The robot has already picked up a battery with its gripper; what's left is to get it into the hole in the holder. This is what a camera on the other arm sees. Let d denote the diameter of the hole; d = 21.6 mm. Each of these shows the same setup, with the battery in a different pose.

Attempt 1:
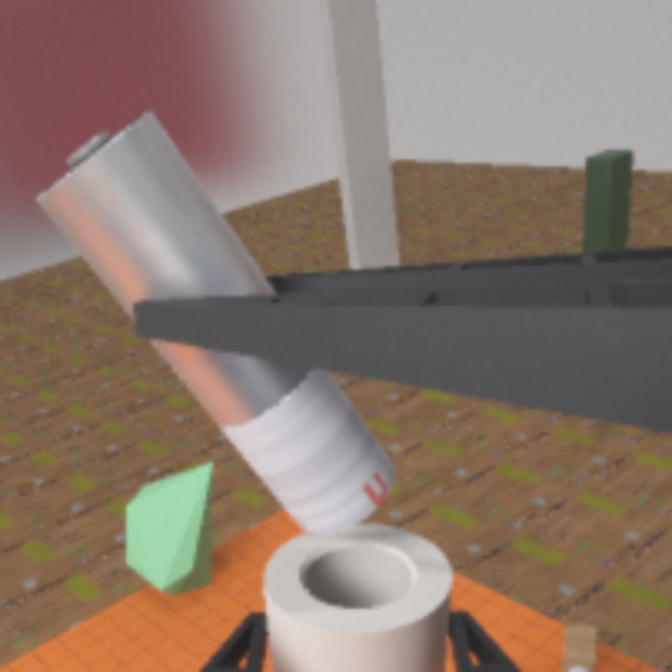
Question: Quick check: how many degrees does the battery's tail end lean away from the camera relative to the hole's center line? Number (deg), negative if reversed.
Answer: -2
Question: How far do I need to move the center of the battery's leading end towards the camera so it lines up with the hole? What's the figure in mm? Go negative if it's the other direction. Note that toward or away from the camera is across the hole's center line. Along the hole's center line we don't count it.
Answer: 1
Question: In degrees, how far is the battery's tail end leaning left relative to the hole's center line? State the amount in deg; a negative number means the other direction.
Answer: 31
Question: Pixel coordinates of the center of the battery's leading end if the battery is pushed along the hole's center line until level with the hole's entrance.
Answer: (350, 568)
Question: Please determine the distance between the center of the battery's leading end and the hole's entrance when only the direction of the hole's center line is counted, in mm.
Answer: 16

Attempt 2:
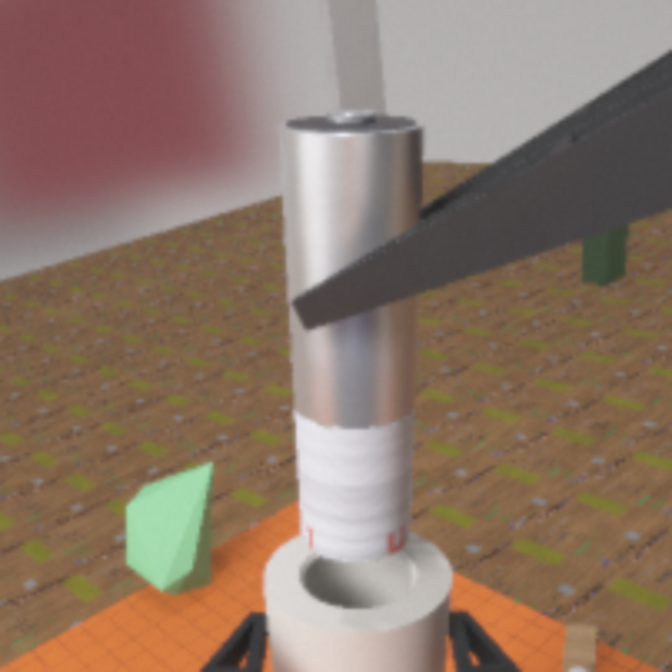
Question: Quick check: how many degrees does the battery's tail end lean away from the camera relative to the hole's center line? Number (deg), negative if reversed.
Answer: 0
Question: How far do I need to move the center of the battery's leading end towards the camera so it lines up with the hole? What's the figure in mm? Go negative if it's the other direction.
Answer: 0
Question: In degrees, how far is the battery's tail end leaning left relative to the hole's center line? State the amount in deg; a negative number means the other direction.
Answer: 0
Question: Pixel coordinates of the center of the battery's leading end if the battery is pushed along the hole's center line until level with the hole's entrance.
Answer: (356, 572)
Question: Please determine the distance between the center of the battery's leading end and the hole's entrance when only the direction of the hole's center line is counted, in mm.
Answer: 9

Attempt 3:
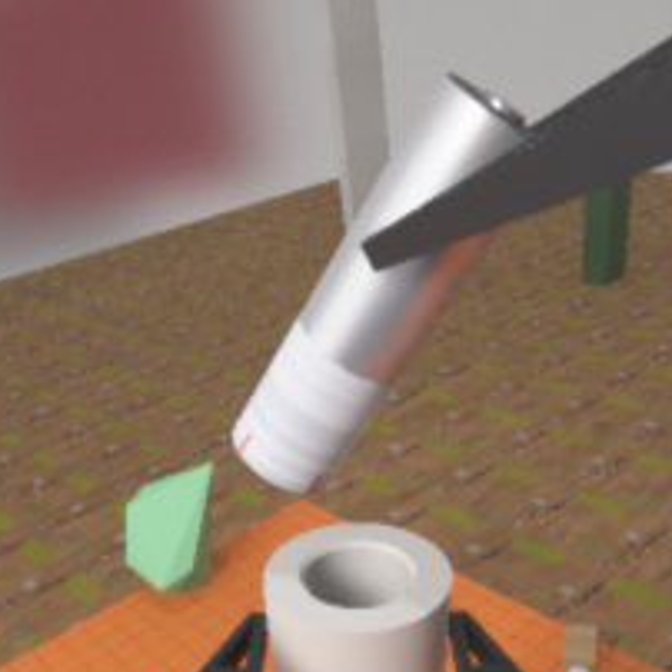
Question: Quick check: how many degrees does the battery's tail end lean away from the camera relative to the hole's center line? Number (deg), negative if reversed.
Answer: -7
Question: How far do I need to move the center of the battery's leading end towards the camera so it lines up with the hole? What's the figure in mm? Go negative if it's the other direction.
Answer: 11
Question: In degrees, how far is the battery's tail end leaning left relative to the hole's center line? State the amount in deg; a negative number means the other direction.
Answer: -31
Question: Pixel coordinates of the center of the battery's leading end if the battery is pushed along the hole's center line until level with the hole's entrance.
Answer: (287, 545)
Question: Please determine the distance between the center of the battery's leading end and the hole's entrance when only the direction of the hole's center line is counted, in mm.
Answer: 21

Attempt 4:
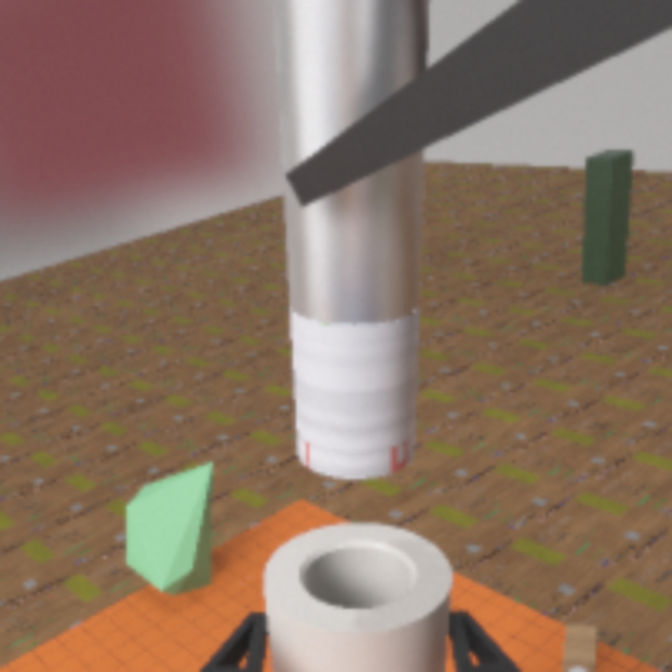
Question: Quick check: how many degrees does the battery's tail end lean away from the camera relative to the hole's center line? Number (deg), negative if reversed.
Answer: 0
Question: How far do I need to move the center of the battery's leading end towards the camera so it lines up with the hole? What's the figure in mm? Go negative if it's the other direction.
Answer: 0
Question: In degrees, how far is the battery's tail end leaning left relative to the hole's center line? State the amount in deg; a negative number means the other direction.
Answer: 0
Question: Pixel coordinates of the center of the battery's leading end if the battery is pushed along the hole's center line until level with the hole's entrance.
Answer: (357, 572)
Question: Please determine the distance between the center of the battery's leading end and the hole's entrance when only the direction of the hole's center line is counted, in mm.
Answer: 27

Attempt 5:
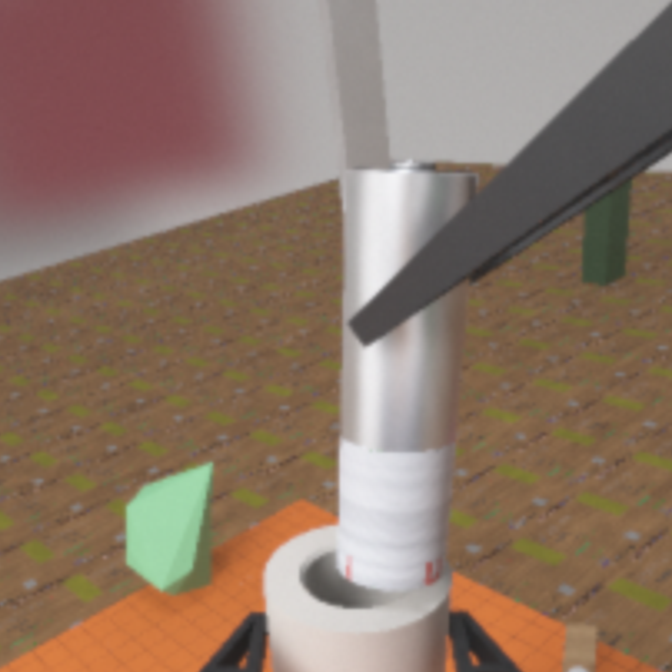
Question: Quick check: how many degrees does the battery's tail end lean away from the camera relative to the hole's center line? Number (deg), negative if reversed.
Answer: 9
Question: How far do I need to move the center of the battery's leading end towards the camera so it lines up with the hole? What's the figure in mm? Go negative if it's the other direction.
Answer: -1
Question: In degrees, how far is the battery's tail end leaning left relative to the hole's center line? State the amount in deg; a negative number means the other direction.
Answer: -2
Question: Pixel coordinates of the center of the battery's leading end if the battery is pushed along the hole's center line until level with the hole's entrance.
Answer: (391, 577)
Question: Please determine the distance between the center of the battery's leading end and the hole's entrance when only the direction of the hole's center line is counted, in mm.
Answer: 2

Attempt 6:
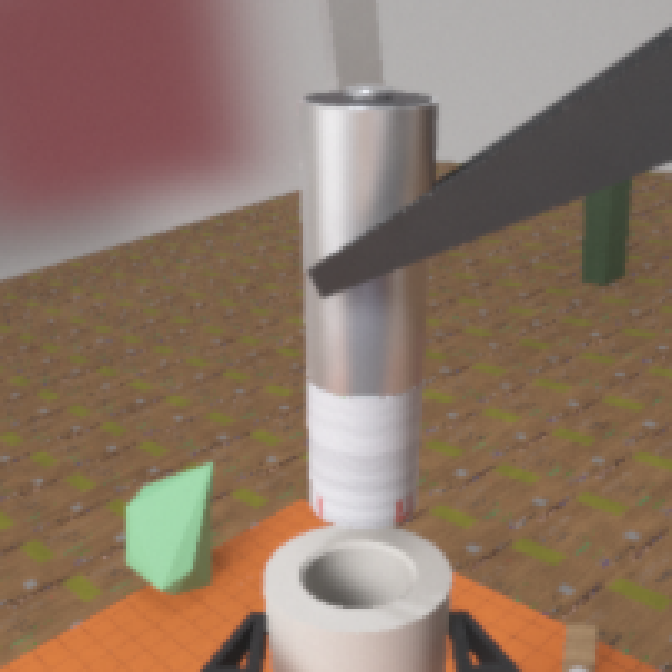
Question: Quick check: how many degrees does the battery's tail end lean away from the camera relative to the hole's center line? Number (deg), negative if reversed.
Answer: -1
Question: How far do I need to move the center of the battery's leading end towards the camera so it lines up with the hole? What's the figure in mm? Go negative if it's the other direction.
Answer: 8
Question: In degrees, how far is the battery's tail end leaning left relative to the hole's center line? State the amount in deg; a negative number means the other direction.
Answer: -1
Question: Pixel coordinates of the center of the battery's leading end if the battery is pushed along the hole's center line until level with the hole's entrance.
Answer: (364, 551)
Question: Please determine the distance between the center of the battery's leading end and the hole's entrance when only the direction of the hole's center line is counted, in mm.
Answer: 12
